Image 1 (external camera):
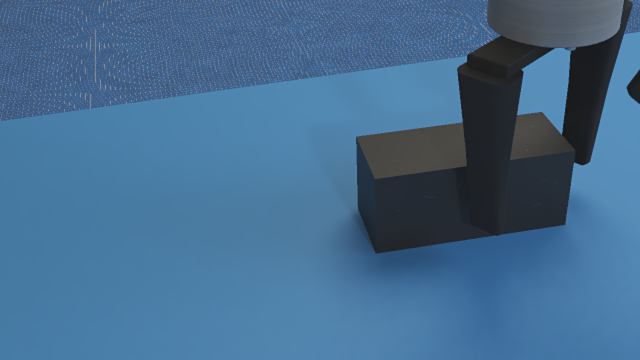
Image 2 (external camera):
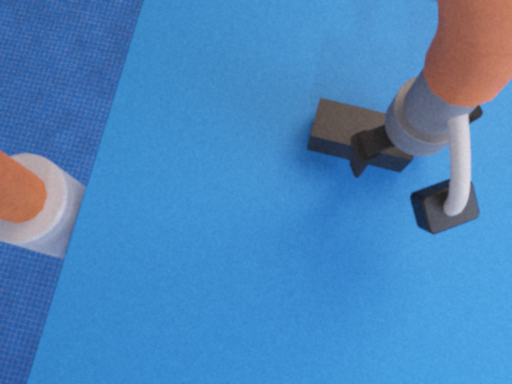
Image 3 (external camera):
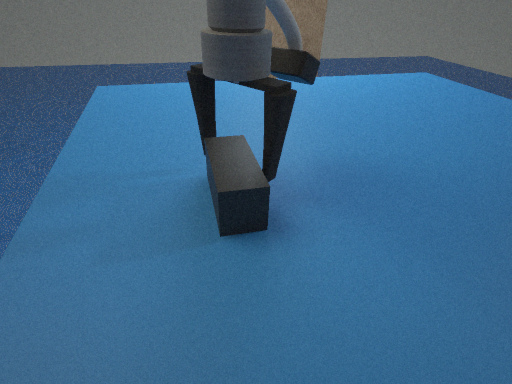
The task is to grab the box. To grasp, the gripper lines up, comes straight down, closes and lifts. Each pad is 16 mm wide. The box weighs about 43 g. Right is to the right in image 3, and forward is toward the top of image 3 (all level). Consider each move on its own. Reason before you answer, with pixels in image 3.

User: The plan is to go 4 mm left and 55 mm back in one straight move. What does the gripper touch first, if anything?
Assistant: Path of the gripper's tip: [237, 166] to [230, 197]
Height above the table: 16 mm to 16 mm
After 13 mm, a finger hits the box at [205, 147].
Answer: The box

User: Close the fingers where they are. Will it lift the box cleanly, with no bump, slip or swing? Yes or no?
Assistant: Open fingertips: [212, 154] and [266, 179]
Their height above the table: 16 mm
Way in: clear.
The fingers overlap it by 28 mm from their tips.
They meet a corner or a slope.
That's too steep for friction to hold.
Answer: No

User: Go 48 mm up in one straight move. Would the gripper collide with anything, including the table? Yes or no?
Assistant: Path of the gripper's tip: [237, 166] to [237, 121]
Height above the table: 16 mm to 64 mm
Nothing is in the way.
Answer: No

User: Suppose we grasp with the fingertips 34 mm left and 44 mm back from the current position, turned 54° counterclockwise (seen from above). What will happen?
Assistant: Open fingertips: [154, 194] and [238, 185]
Their height above the table: 16 mm
Way in: a finger hits the box at [243, 162].
Answer: A finger hits the box on the way in.

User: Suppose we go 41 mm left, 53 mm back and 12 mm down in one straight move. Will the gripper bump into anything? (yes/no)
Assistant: Path of the gripper's tip: [237, 166] to [188, 206]
Height above the table: 16 mm to 4 mm
After 9 mm, a finger hits the box at [256, 161].
Answer: yes

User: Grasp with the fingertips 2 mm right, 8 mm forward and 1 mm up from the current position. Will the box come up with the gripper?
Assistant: Open fingertips: [215, 151] and [268, 174]
Their height above the table: 17 mm
Way in: clear.
The fingers overlap it by 27 mm from their tips.
They meet a corner or a slope.
That's too steep for friction to hold.
Answer: No
